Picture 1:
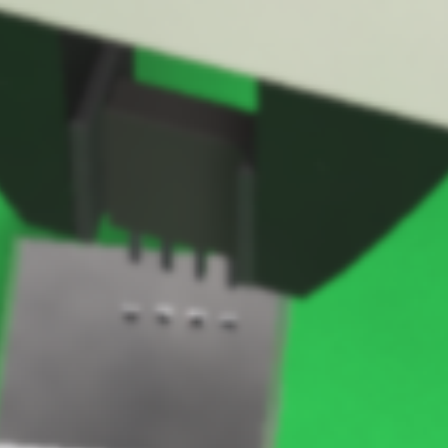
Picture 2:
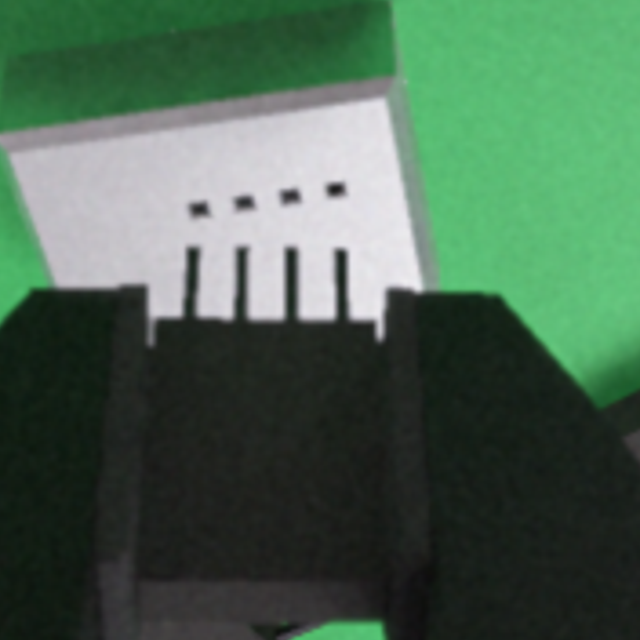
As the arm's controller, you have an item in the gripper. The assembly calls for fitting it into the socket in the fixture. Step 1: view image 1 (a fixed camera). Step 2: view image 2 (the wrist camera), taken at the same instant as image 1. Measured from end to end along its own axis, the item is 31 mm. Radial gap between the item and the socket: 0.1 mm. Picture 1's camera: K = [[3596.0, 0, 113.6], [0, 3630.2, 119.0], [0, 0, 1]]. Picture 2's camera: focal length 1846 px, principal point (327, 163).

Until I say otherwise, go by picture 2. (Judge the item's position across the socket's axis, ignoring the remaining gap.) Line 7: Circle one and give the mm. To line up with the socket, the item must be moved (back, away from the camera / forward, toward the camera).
Back, away from the camera, 1 mm
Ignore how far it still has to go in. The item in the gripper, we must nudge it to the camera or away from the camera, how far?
Away from the camera, 1 mm.
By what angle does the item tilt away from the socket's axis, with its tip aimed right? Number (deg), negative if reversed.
0
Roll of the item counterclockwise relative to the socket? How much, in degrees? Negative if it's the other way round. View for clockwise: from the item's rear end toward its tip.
-12
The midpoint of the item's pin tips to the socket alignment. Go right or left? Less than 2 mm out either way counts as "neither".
neither
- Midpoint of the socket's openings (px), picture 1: (179, 318)
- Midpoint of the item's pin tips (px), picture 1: (183, 271)
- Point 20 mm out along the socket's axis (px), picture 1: (178, 218)
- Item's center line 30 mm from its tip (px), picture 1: (182, 113)
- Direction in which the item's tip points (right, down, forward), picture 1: [0.02, 0.55, 0.84]
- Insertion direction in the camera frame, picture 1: [0.02, 0.55, 0.84]
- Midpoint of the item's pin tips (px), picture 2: (267, 251)
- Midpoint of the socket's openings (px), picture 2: (267, 200)
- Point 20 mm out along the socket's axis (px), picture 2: (264, 396)
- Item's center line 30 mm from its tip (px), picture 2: (262, 594)
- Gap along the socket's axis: 7 mm
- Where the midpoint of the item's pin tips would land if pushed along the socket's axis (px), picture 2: (267, 185)
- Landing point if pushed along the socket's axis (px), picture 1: (184, 306)
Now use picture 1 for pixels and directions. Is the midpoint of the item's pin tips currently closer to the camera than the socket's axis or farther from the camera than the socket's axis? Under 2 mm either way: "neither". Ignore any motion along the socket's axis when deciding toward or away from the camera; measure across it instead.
neither
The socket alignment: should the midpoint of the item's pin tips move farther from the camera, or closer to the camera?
Closer
